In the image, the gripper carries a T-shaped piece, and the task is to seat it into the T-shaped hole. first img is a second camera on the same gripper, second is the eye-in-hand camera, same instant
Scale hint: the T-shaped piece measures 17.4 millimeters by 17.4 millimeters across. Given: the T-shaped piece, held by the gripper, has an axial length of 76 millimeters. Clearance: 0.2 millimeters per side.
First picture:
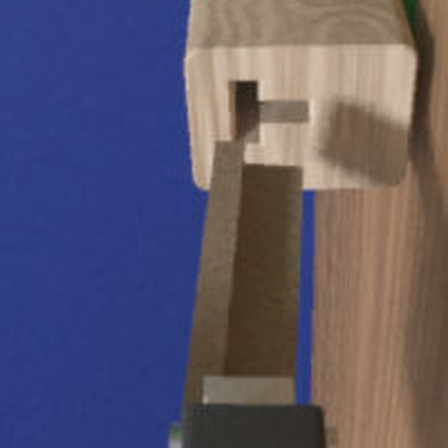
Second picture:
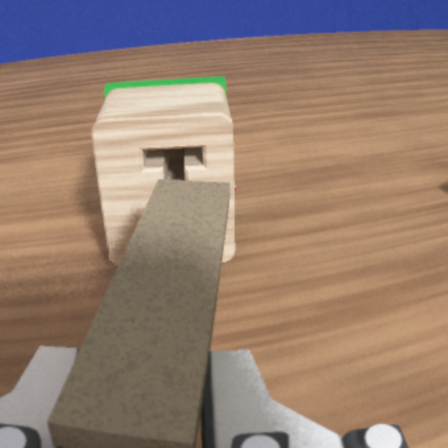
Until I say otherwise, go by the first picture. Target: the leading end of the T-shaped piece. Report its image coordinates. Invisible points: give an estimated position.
(259, 174)
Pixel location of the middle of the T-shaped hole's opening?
(272, 114)
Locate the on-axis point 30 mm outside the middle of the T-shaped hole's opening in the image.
(275, 202)
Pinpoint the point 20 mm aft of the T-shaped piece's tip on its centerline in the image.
(252, 253)
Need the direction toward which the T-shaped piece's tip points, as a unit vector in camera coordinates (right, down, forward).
[0.07, -0.72, 0.69]
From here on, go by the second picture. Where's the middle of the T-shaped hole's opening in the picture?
(174, 176)
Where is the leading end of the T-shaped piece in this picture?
(193, 213)
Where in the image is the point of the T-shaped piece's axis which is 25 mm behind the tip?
(179, 267)
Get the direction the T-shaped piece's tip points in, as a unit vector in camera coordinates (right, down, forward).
[0.13, -0.34, 0.93]
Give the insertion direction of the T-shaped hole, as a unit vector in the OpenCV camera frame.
[0.00, -0.40, 0.91]
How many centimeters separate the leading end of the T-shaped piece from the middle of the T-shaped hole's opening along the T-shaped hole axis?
2.76 cm
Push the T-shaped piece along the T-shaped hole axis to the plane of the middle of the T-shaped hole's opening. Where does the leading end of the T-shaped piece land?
(192, 166)
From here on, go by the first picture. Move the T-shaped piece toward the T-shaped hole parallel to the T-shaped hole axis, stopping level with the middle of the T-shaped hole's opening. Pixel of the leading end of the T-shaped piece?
(257, 95)
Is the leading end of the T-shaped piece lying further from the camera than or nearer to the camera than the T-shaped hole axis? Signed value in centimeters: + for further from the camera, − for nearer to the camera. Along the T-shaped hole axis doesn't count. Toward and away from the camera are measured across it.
-0.55
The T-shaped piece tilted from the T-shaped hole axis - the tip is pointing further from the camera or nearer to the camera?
Nearer
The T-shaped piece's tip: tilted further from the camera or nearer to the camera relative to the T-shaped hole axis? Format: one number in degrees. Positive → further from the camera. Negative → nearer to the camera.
-7
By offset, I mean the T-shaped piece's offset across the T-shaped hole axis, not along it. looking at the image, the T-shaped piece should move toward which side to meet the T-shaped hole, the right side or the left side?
the right side
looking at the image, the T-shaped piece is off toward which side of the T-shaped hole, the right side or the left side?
the left side
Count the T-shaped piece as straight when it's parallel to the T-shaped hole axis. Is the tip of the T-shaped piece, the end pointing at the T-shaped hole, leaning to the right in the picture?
Yes
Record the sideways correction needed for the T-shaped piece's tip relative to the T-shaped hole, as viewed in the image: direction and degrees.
Left, 4°
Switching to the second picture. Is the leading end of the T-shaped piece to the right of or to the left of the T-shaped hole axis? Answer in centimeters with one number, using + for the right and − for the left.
+0.53
